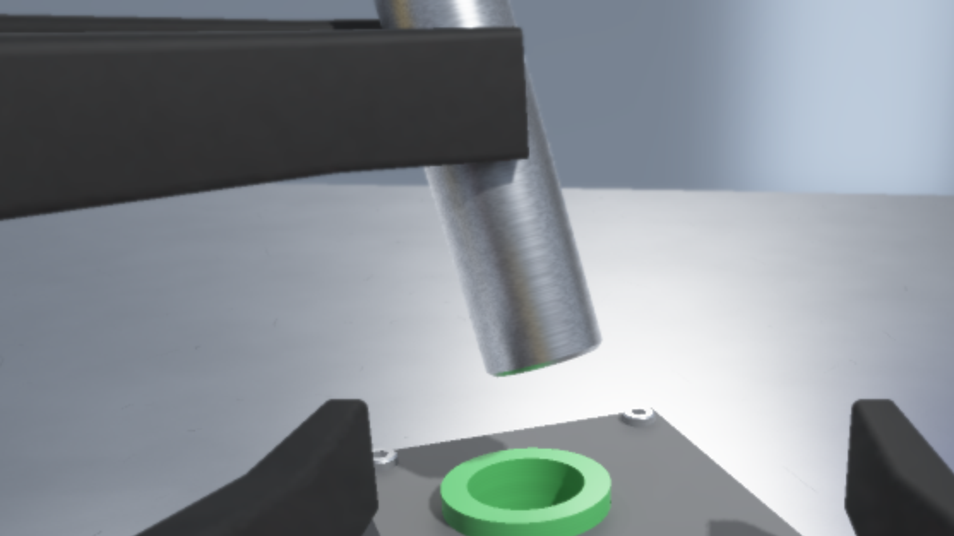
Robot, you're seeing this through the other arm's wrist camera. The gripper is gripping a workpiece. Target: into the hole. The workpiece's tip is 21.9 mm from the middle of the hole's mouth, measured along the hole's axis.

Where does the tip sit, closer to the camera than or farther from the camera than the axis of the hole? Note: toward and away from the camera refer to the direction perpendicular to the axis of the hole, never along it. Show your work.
Tip at (546, 361), hole at (526, 482)
Gap along the axis ≈ 21.9 mm
Pushed straight in, it lands at (550, 479)
Its miss has a component of 2.8 px farther from the camera
Scale that way ≈ 2.52 px/mm
Offset = 2.8 / 2.52 = 1.1 mm
Answer: Farther

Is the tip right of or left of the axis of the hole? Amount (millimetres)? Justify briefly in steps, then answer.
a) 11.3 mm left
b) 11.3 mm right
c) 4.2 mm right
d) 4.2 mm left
Tip at (546, 361), hole at (526, 482)
Gap along the axis ≈ 21.9 mm
Pushed straight in, it lands at (550, 479)
Its miss has a component of 24.5 px right
Scale that way ≈ 5.77 px/mm
Offset = 24.5 / 5.77 = 4.2 mm
Answer: c

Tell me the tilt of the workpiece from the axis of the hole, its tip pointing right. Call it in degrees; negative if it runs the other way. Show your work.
Tip at (546, 361)
50 mm back along its center line: (456, 52)
If it were straight, that would be at (534, 37)
The difference has a component of 79.5 px left
At about 6.69 px/mm, that's 79.5 / 6.69 = 11.9 mm
Its tail end leans asin(11.9 / 50) = 14° that way, so its tip points right
Answer: 14

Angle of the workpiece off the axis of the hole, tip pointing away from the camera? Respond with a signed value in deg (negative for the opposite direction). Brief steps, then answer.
If it were straight, the workpiece would be seen about 70° from end-on
It's seen about 84° from end-on
Its tail end leans 84 - 70 = 14° farther from the camera, so its tip points closer to the camera
Answer: -14
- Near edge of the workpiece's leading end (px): (543, 367)
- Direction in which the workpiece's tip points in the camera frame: [0.25, 0.94, 0.22]
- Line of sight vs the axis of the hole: 64 degrees
